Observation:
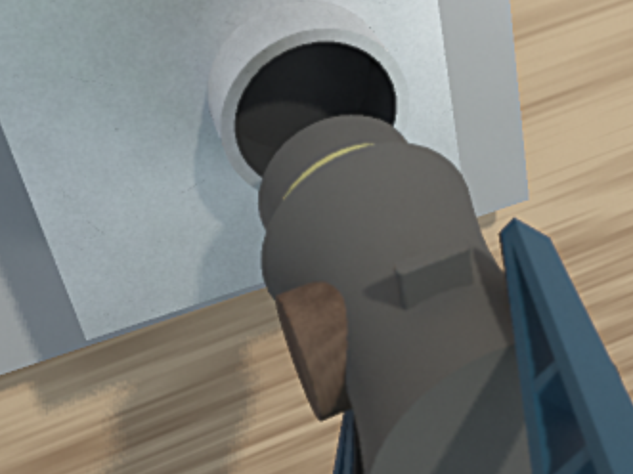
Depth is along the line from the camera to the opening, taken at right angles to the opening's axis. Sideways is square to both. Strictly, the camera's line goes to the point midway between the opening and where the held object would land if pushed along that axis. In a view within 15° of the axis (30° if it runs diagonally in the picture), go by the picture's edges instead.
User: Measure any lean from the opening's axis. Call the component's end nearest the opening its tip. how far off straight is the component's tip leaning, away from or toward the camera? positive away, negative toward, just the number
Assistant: -4°

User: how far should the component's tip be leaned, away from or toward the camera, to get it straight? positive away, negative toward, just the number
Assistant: +4°

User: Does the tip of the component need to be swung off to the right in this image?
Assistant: Yes.

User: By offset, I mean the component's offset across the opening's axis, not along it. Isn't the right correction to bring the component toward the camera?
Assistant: Yes

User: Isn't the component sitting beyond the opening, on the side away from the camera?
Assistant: Yes
